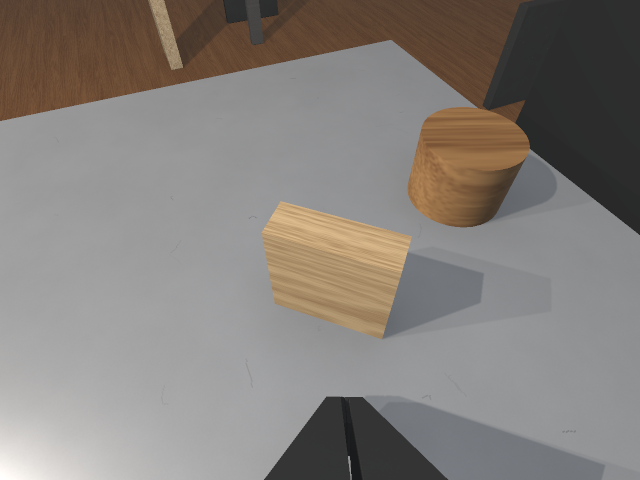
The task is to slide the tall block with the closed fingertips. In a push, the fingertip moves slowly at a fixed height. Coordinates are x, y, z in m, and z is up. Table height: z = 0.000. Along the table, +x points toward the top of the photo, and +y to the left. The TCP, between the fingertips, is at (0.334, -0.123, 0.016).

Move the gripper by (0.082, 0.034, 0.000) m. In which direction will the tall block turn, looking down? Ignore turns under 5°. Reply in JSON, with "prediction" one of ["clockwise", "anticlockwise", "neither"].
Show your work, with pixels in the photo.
The push goes from (344, 411) to (280, 263).
In the photo, it goes mostly up.
The center of mass is at (334, 274). Projected to the push's height, it's at (333, 290).
The push's line passes left of the center of mass.
Pushing up, left of the center of mass, turns it clockwise.
Answer: {"prediction": "clockwise"}

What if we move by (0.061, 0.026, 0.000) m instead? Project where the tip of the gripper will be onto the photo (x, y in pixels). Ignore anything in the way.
(291, 292)
